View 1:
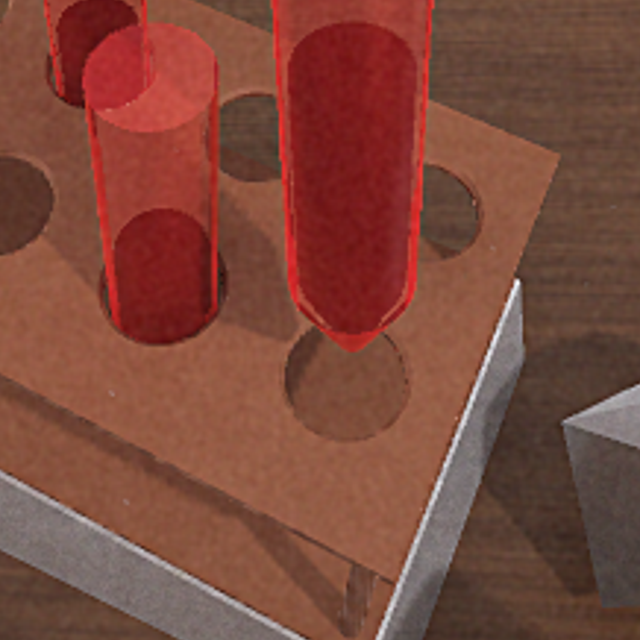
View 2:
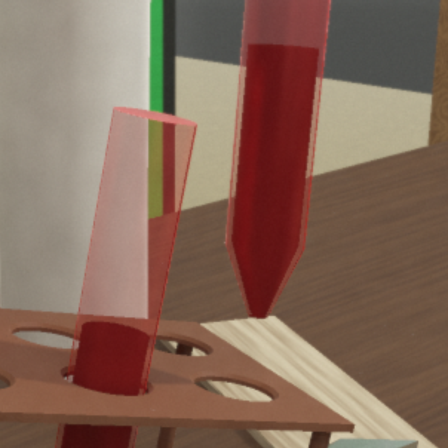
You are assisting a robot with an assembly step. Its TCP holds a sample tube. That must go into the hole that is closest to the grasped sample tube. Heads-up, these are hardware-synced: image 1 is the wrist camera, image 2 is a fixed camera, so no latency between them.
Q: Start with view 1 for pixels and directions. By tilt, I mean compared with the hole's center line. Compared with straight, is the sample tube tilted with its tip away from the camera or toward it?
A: It's tilted with its tip toward the camera.
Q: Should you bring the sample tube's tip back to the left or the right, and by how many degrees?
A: The left, 5°
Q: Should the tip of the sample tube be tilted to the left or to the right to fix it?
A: The tip should be tilted to the left.
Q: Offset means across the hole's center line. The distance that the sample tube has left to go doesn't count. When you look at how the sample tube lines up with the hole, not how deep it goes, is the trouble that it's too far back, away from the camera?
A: No
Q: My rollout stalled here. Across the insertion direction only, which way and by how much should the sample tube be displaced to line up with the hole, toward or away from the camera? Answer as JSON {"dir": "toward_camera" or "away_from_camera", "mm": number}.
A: {"dir": "away_from_camera", "mm": 2.7}
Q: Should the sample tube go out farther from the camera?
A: Yes
